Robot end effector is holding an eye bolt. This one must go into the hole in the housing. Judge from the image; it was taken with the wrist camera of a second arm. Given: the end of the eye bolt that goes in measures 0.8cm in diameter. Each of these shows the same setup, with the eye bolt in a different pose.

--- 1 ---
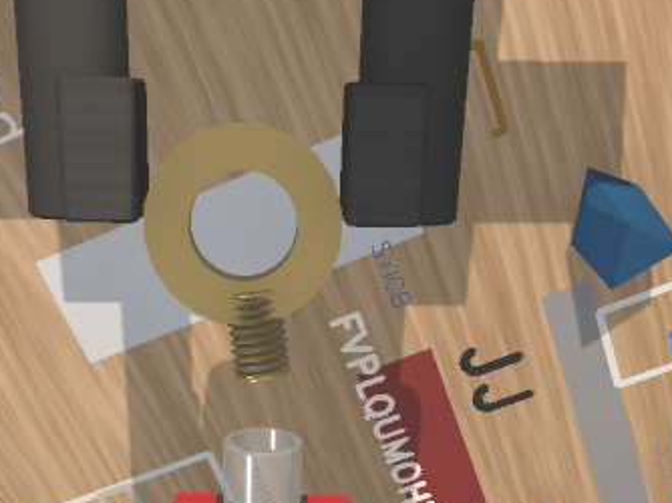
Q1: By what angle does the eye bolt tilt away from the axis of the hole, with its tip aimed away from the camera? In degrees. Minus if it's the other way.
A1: -1
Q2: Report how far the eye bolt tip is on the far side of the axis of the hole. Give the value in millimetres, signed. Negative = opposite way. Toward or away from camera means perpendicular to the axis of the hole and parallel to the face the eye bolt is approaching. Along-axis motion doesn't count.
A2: 0.0
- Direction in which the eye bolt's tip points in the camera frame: [0.12, 0.94, 0.33]
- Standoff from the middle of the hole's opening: 9.6 mm

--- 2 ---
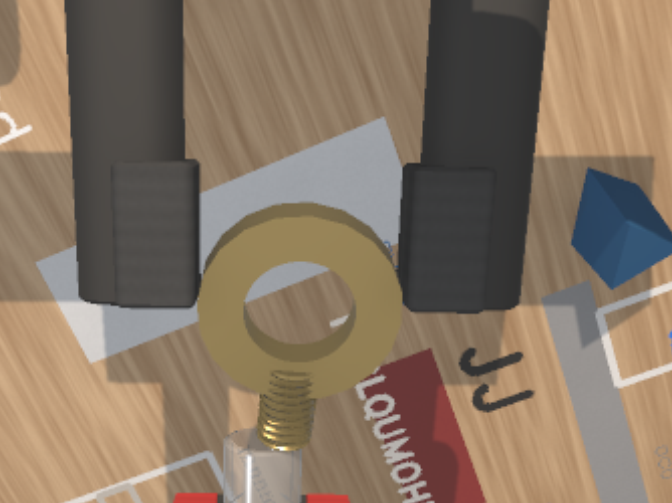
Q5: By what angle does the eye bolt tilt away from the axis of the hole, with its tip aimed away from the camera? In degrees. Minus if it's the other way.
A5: 15
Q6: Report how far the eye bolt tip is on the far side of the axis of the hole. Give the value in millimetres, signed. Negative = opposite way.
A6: -1.6
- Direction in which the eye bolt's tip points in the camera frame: [-0.09, 0.81, 0.57]
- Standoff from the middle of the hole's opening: 1.1 mm

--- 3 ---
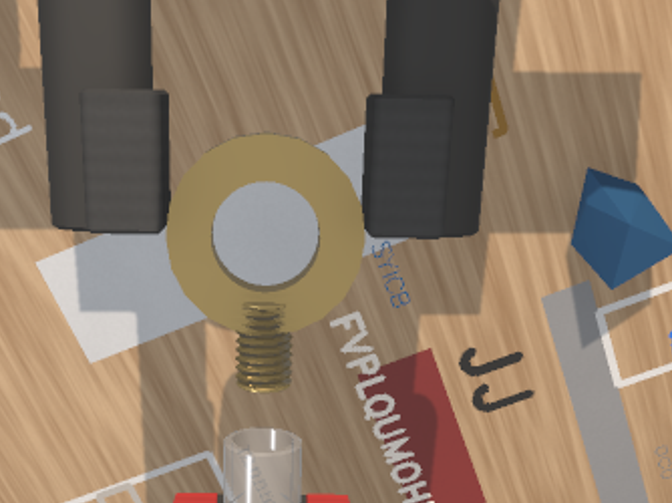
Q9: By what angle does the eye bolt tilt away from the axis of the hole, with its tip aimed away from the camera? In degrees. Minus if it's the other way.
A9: 0
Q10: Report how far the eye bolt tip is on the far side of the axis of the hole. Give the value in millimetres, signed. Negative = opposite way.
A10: 0.0
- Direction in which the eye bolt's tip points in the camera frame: [-0.02, 0.94, 0.34]
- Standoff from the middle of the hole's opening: 8.1 mm

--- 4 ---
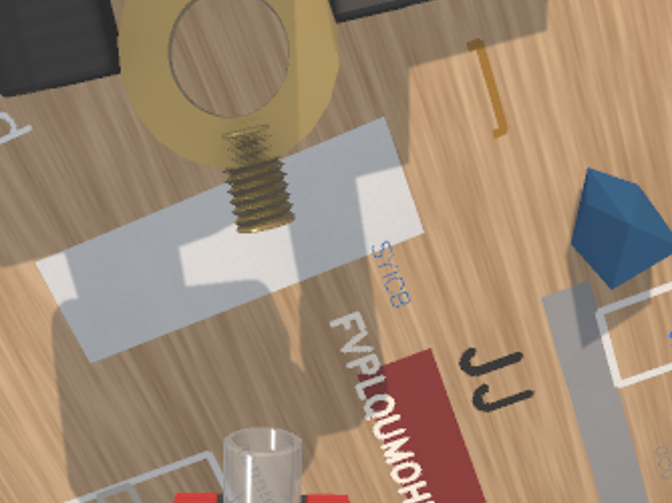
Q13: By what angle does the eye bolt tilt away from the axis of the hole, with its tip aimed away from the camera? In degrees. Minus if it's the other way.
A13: 0
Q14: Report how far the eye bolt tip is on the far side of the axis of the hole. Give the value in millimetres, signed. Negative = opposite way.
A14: -4.5
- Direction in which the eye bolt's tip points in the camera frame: [0.21, 0.92, 0.35]
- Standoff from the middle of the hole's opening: 30.7 mm

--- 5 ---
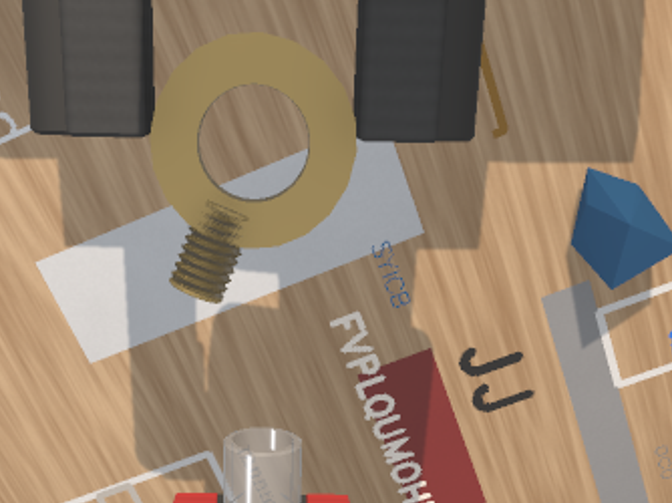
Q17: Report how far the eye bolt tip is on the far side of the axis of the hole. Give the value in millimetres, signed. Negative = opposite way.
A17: -0.1
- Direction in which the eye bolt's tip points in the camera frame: [-0.39, 0.87, 0.30]
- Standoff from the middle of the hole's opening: 21.3 mm

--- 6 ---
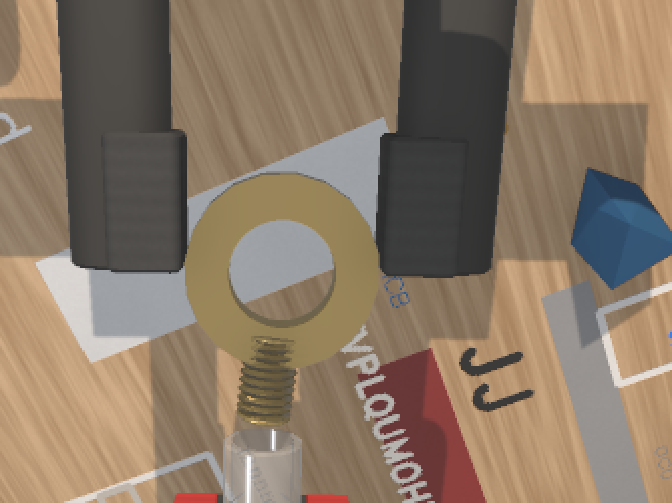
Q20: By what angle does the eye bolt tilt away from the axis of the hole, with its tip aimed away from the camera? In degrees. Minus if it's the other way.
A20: -1
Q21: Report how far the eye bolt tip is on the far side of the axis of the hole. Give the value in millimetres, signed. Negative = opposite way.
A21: 0.2
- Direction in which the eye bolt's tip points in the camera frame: [-0.13, 0.94, 0.33]
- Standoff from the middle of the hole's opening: 3.3 mm

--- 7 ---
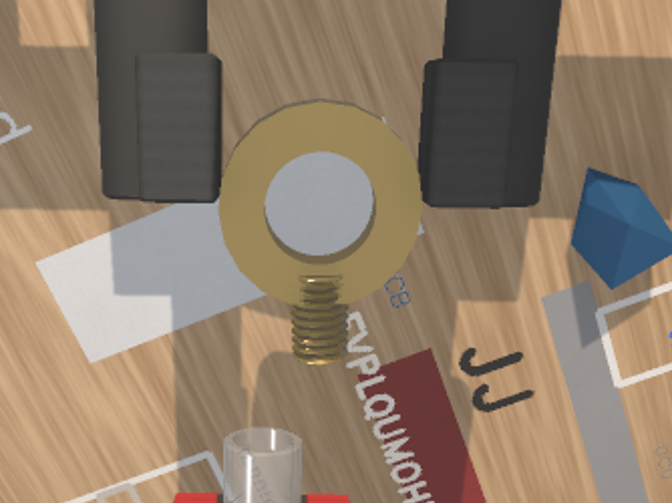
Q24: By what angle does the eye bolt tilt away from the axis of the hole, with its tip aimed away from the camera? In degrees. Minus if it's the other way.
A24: 5
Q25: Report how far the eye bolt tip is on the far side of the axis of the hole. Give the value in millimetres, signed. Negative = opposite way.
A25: 0.5
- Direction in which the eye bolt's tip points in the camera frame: [0.02, 0.90, 0.43]
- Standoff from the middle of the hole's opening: 12.4 mm

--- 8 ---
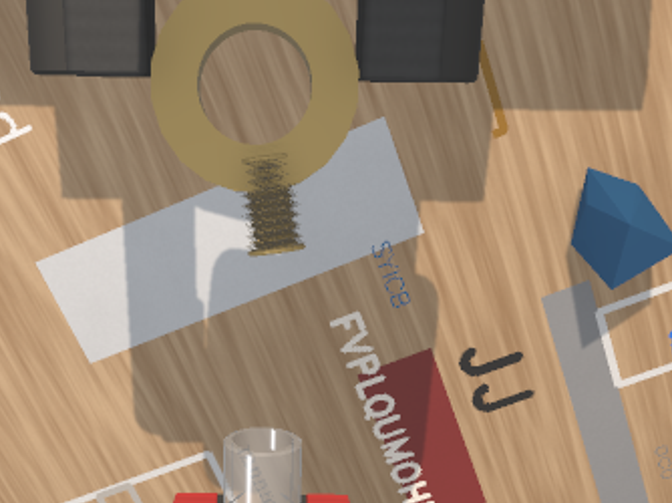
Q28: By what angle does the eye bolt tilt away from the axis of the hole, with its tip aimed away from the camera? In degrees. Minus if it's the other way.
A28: -7
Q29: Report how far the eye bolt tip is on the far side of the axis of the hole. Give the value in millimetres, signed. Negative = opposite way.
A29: -1.7
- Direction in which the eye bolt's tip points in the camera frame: [0.13, 0.96, 0.23]
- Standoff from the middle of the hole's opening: 26.9 mm
